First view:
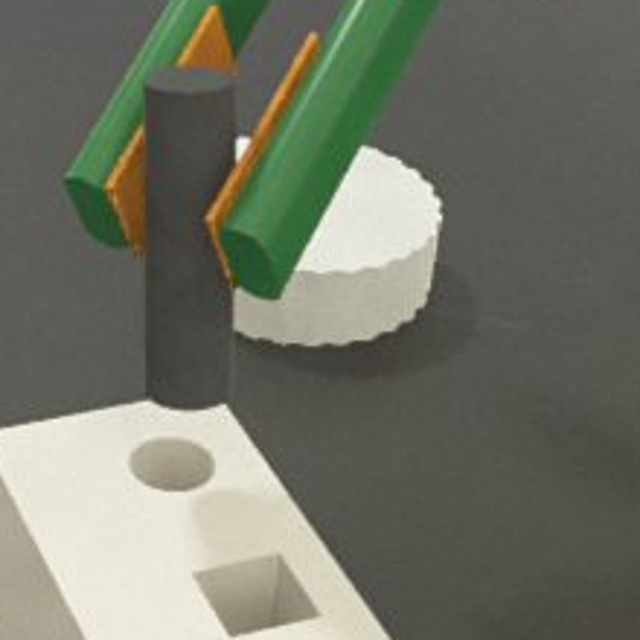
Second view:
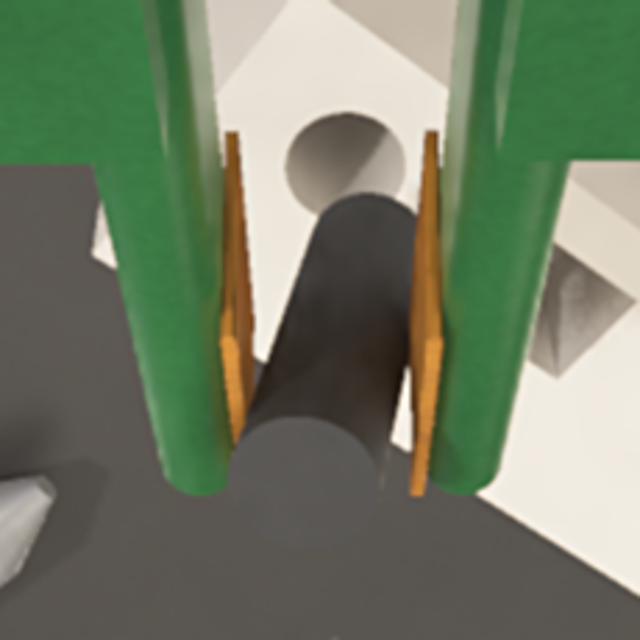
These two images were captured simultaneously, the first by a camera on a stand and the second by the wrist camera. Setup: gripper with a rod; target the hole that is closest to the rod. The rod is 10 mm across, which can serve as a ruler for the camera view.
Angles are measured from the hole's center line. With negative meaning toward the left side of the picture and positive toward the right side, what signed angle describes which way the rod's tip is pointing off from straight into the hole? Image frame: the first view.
+4°

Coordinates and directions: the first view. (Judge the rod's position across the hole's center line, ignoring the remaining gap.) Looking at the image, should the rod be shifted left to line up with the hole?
Yes

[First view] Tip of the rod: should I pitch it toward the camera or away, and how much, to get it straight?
Away, 11°

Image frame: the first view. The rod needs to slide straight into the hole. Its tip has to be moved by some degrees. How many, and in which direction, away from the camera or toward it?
11 degrees, away from the camera.

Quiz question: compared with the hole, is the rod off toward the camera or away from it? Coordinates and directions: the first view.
Toward it
